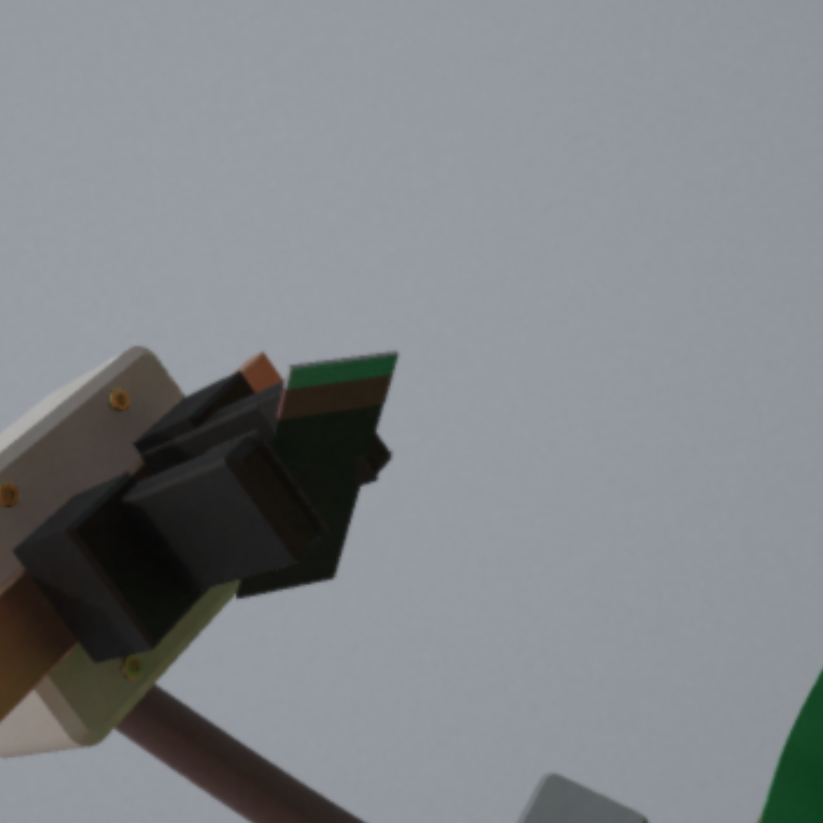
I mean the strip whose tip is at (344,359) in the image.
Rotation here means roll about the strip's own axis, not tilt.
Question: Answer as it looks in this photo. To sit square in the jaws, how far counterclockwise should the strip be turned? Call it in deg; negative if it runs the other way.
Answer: 31
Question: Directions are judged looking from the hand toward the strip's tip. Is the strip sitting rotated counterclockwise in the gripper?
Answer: Yes
